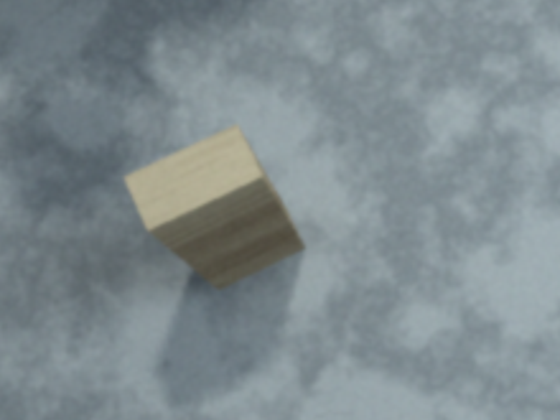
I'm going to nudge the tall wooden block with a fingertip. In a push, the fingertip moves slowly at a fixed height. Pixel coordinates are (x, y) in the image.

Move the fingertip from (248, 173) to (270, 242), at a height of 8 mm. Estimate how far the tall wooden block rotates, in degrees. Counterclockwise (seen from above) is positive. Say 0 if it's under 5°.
-33

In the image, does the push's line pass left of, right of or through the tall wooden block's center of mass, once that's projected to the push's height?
Right of it

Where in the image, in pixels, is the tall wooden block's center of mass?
(226, 217)

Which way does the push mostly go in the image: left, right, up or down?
down
